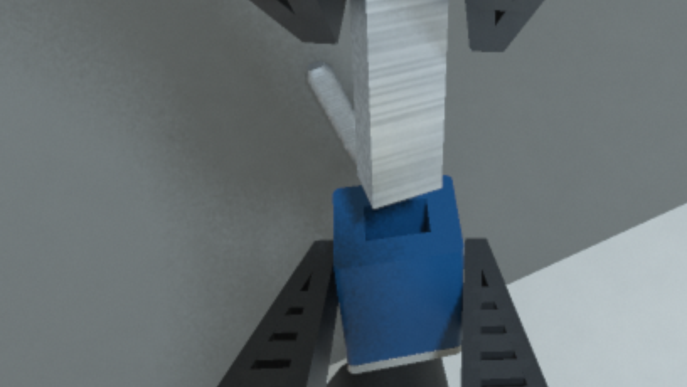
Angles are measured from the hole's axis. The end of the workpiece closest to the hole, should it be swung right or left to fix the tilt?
It should be swung right.
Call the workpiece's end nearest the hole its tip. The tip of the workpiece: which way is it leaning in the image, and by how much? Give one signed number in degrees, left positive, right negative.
2°
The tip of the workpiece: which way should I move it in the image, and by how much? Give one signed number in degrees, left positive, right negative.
-2°
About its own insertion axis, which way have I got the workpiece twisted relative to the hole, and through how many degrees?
Counterclockwise, through 15 degrees.
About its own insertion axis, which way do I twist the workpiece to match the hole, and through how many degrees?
Clockwise, through 15 degrees.
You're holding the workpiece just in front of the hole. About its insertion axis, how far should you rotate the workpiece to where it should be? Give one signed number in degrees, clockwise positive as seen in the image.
+15°
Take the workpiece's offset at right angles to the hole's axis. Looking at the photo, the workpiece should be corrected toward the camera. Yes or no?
No
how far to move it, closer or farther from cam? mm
farther, 12 mm
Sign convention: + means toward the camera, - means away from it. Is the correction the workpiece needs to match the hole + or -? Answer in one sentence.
The correction is -.
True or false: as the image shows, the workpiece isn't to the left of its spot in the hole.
True
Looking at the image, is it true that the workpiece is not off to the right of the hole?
No
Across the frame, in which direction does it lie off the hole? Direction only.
right
